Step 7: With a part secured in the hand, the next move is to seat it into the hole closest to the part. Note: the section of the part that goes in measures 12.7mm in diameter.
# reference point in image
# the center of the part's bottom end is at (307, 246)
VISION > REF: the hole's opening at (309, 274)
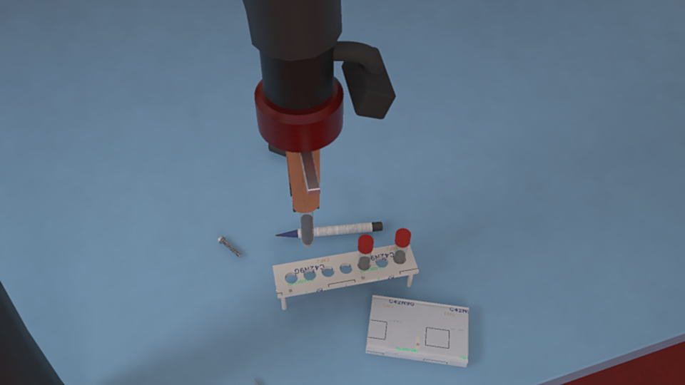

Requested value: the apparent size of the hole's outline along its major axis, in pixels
13 px
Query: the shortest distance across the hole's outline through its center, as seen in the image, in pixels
11 px
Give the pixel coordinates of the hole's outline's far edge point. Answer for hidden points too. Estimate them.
(309, 269)
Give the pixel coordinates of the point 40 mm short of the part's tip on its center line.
(306, 221)
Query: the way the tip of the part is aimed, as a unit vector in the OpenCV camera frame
[-0.01, 0.64, 0.77]
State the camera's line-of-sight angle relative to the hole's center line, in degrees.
32.4 degrees
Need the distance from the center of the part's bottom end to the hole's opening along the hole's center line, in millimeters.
54 mm
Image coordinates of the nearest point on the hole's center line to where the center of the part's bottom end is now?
(308, 244)
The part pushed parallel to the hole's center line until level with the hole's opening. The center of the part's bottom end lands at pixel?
(309, 276)
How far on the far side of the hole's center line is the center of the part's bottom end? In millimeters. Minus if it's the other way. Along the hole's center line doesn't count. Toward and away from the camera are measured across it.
-2
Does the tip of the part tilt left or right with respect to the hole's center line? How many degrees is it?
0.0 degrees
